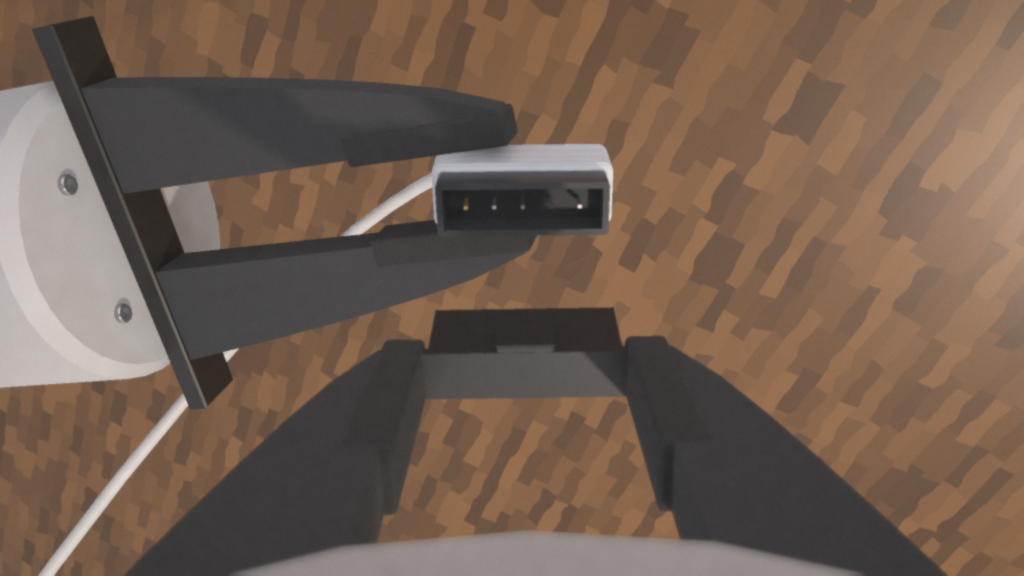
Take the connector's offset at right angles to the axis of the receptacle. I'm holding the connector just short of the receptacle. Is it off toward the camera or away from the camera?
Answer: It's off away from the camera.

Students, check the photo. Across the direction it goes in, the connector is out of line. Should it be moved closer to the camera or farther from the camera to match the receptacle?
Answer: Closer
